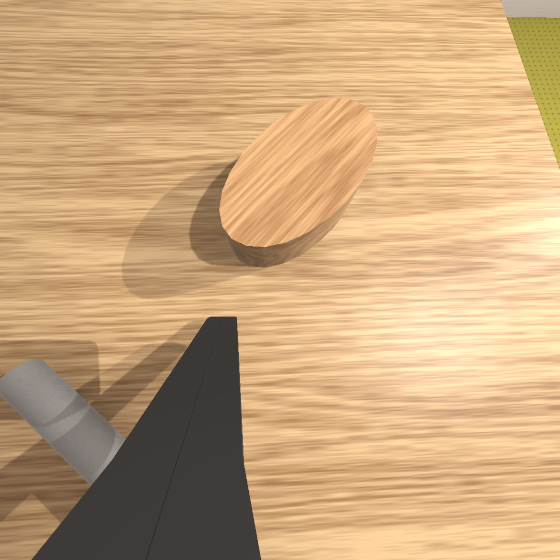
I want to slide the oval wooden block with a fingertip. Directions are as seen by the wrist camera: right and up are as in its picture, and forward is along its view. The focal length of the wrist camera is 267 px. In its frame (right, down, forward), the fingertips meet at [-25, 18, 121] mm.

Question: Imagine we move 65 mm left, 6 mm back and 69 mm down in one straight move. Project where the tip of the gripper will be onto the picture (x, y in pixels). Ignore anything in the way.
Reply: [69, 484]

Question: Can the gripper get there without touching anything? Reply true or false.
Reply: false
